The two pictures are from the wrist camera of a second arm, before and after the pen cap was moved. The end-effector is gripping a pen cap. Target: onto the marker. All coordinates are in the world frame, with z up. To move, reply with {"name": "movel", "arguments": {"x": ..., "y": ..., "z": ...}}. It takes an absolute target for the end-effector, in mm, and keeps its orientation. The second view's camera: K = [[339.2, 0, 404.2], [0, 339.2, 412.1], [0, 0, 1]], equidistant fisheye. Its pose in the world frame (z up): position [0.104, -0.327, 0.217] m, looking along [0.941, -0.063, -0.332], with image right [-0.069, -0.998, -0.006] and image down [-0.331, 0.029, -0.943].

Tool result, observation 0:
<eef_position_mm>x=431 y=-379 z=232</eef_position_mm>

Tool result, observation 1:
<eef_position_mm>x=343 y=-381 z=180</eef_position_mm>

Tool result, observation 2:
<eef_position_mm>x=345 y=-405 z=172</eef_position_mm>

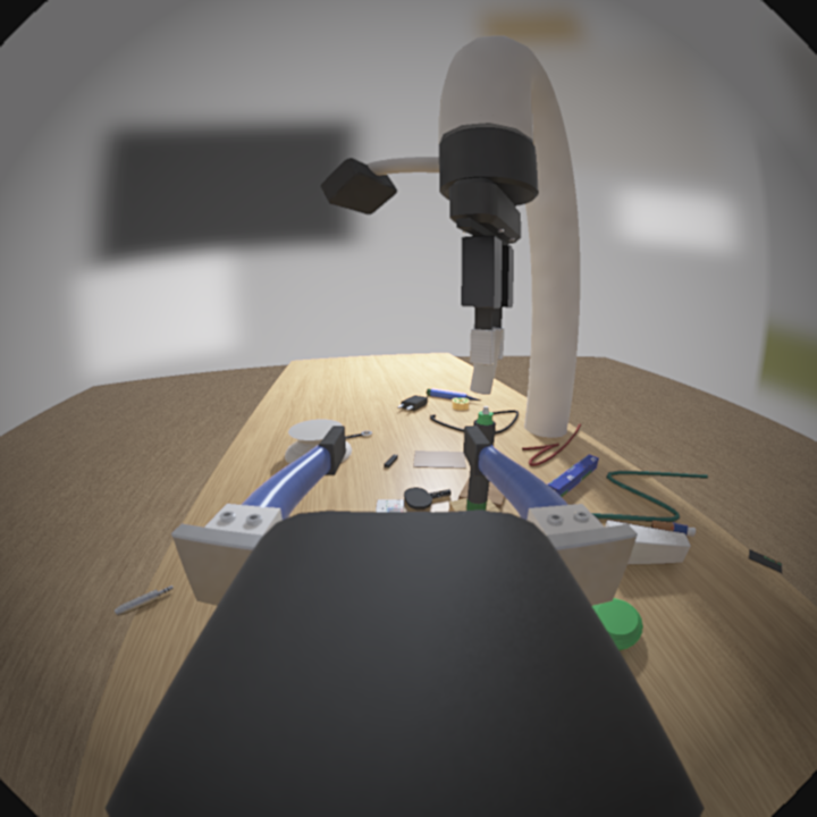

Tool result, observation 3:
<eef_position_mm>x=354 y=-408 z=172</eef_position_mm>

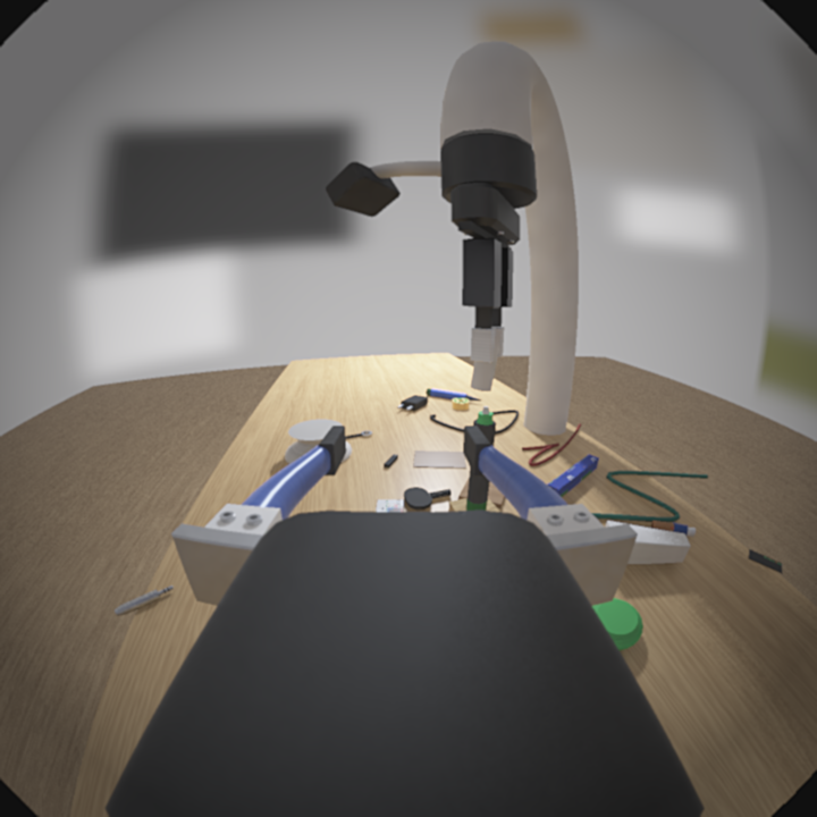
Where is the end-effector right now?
x=354 y=-408 z=172
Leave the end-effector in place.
{"name": "movel", "arguments": {"x": 354, "y": -408, "z": 172}}
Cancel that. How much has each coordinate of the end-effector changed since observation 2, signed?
x=9 y=-3 z=0
